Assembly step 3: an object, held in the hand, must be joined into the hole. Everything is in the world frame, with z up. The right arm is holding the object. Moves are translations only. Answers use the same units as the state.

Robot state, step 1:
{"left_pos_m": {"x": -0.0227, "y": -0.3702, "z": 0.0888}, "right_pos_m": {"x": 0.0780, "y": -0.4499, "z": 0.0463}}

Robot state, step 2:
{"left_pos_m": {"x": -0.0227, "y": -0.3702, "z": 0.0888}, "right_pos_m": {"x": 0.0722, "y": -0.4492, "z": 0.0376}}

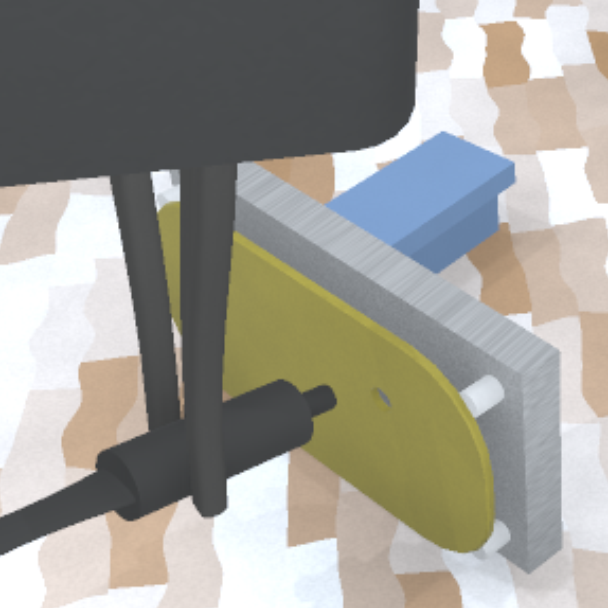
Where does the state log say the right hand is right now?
{"x": 0.0722, "y": -0.4492, "z": 0.0376}
